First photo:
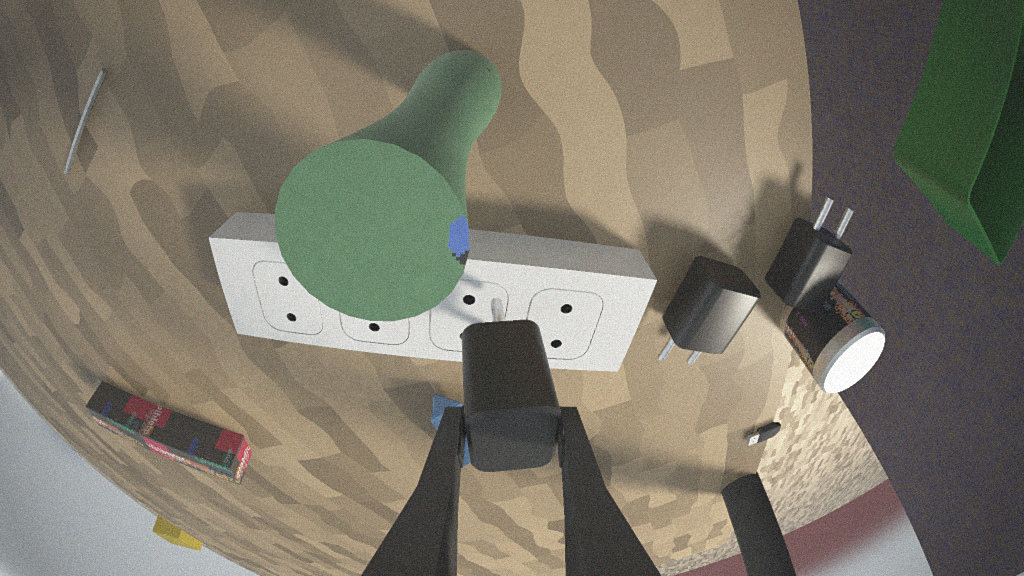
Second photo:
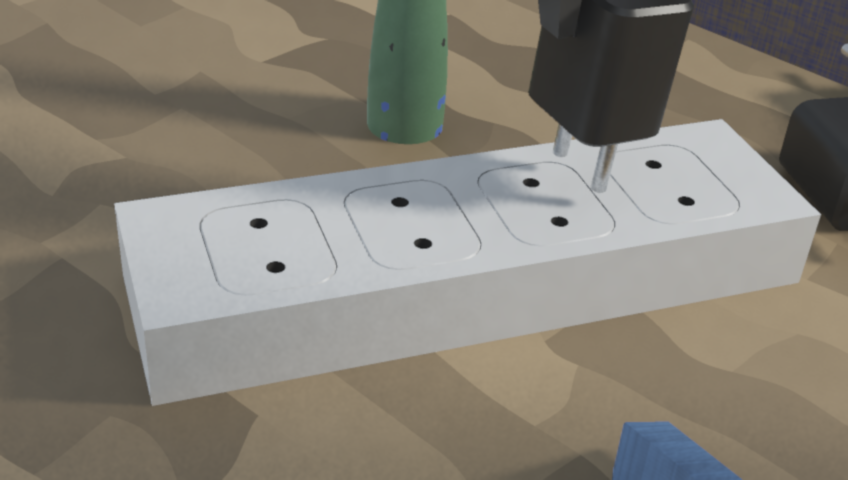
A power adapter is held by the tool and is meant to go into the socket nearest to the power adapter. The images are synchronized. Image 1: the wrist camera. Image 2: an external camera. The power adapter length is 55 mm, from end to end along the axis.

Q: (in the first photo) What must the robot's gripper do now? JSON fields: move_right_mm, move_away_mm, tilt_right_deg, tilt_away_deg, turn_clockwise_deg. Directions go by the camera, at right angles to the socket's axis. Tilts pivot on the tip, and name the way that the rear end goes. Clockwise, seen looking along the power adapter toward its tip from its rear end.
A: {"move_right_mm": -11.6, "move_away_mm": 3.4, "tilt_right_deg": -4, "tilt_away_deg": 0, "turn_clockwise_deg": 8}
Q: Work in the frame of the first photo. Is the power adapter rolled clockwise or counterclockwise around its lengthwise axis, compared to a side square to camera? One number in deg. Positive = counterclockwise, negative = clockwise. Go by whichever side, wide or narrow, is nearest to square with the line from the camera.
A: -5
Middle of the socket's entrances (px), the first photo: [467, 318]
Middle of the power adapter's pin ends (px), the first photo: [496, 321]
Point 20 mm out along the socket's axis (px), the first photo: [464, 354]
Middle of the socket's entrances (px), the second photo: [545, 201]
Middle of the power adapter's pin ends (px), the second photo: [578, 171]
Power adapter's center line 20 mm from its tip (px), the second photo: [593, 107]
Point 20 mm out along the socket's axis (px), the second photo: [554, 138]
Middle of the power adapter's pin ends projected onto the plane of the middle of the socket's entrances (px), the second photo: [575, 187]
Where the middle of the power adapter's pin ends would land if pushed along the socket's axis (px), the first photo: [496, 313]
